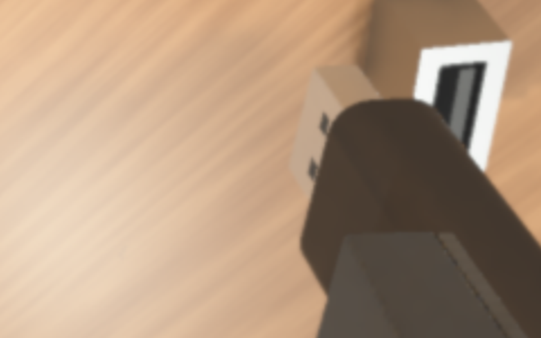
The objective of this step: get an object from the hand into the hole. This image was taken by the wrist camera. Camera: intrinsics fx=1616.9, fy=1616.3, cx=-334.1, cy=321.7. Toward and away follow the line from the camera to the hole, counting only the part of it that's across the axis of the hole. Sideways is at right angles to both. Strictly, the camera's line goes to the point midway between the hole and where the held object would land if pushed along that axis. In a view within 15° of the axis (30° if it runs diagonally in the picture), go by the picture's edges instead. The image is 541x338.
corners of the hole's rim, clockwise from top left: (439, 64), (488, 59), (467, 163), (420, 167)
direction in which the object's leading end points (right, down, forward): [-0.02, -0.61, 0.79]
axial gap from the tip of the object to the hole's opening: 2 mm
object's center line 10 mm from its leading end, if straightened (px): (351, 169)
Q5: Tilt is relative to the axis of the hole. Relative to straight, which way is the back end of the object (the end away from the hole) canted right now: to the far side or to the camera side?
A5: Far side
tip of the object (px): (321, 116)
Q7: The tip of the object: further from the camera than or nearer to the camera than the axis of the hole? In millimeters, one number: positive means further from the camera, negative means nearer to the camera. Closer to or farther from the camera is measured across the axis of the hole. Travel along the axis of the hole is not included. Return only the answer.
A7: -10
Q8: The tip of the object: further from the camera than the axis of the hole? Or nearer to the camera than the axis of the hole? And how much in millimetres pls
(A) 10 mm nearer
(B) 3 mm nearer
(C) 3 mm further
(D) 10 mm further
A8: A
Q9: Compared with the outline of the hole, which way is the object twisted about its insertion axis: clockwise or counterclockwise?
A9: It's twisted clockwise.
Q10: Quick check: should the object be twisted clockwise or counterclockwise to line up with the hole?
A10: counterclockwise
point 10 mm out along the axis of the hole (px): (489, 167)
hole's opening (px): (453, 115)
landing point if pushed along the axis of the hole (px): (315, 105)
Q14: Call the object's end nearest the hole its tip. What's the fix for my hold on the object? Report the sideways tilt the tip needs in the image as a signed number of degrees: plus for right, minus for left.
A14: 2°
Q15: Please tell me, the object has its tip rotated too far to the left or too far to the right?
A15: Too far to the left.
